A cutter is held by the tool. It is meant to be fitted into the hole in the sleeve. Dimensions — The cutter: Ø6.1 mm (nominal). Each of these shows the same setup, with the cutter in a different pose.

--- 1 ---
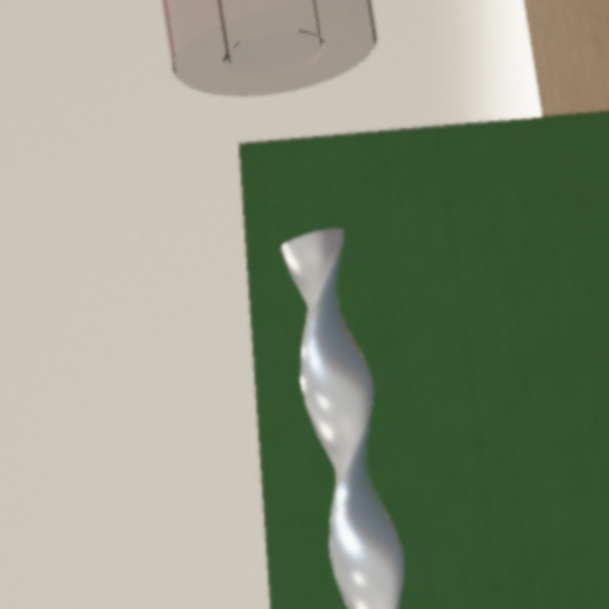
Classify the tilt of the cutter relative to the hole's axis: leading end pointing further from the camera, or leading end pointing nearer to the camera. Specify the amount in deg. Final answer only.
9° further

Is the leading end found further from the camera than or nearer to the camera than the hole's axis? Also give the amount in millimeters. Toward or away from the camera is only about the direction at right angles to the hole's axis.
5 mm further

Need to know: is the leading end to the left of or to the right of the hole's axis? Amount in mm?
1 mm right

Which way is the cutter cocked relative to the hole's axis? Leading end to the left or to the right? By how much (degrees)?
1° left

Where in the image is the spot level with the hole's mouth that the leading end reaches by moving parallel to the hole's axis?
(286, 76)

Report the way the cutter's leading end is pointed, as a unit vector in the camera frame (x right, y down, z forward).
[-0.16, -0.97, 0.19]

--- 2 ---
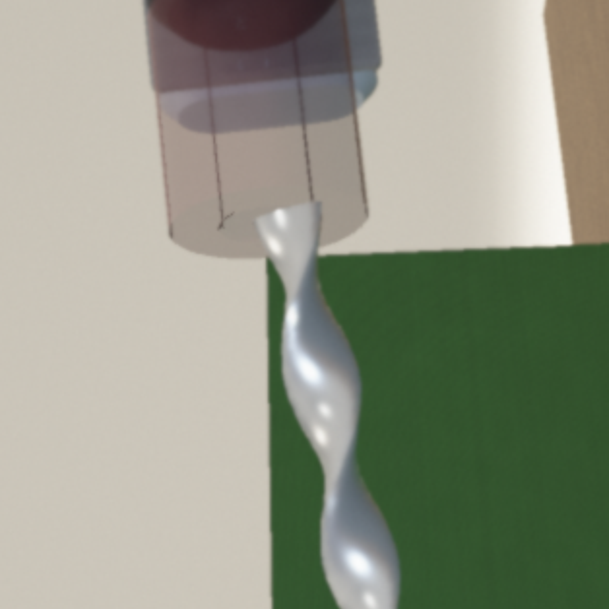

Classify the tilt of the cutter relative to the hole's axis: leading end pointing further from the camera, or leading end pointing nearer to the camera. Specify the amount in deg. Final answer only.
7° nearer

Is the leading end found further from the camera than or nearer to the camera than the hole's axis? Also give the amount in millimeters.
8 mm nearer

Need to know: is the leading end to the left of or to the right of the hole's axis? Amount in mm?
2 mm right

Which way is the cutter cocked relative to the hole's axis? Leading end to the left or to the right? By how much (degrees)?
6° left

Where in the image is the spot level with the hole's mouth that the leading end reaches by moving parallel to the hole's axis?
(284, 187)

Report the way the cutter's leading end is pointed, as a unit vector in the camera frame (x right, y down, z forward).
[-0.21, -0.98, -0.02]
